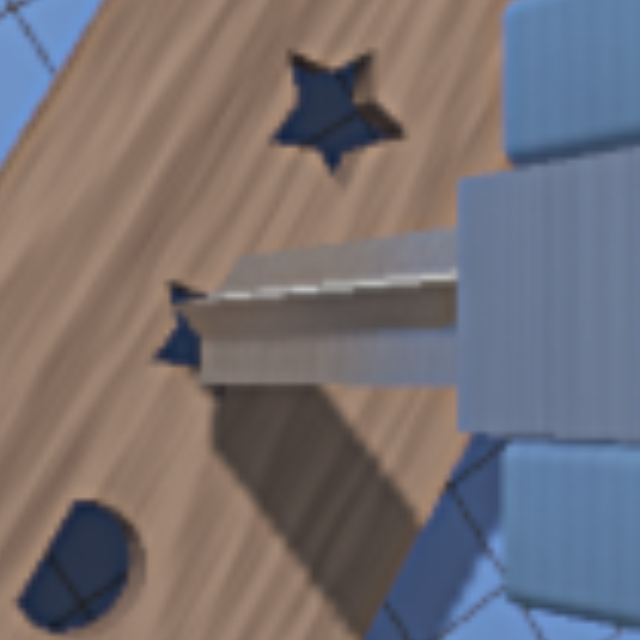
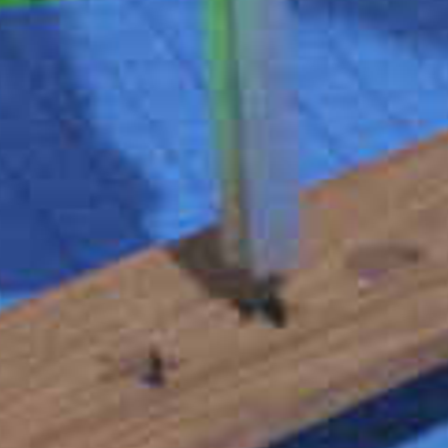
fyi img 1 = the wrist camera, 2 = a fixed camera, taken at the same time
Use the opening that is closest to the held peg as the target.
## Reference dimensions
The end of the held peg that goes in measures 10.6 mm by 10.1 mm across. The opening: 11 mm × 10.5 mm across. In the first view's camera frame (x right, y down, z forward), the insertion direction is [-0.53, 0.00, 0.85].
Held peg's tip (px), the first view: (238, 327)
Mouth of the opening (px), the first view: (212, 333)
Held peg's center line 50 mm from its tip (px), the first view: (556, 308)
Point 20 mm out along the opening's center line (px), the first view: (307, 329)
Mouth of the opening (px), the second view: (266, 312)
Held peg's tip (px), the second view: (267, 260)
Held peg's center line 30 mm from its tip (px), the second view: (250, 40)
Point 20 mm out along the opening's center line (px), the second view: (257, 169)
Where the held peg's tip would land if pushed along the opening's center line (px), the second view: (270, 314)
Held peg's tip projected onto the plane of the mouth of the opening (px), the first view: (205, 328)
